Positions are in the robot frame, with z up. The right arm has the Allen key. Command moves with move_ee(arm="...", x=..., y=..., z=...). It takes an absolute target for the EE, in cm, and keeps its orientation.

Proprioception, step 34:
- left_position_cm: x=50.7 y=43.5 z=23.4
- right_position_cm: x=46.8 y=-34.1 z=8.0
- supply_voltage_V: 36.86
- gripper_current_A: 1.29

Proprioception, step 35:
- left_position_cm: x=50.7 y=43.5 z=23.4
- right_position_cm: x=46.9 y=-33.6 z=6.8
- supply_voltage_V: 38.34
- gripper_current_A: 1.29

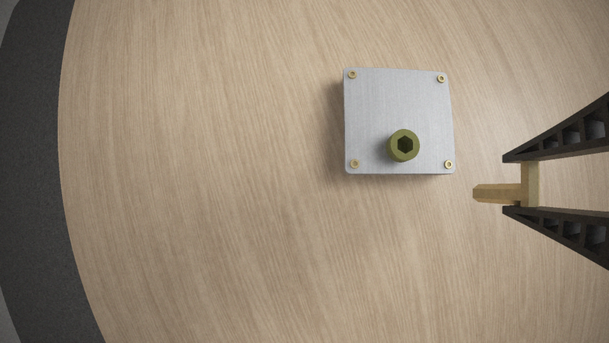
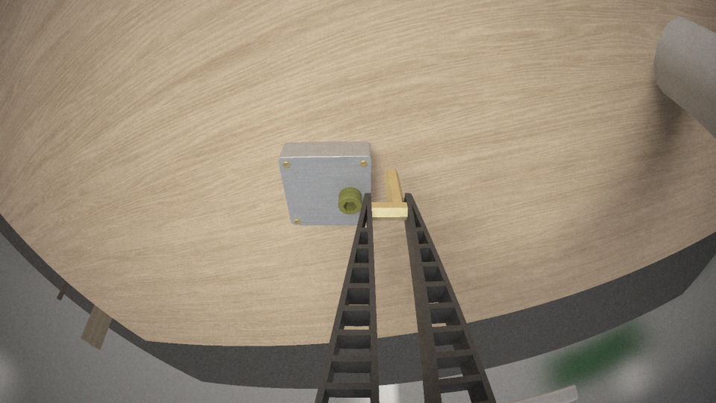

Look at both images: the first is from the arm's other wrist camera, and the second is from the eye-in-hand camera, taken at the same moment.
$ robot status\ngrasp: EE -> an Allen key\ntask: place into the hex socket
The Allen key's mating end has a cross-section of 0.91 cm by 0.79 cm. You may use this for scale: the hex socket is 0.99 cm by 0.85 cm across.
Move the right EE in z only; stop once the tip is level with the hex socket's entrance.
move_ee(arm="right", x=46.9, y=-33.6, z=5.7)
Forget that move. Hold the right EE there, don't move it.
move_ee(arm="right", x=46.9, y=-33.6, z=6.8)
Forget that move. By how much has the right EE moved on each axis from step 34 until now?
x=0.1 y=0.5 z=-1.2
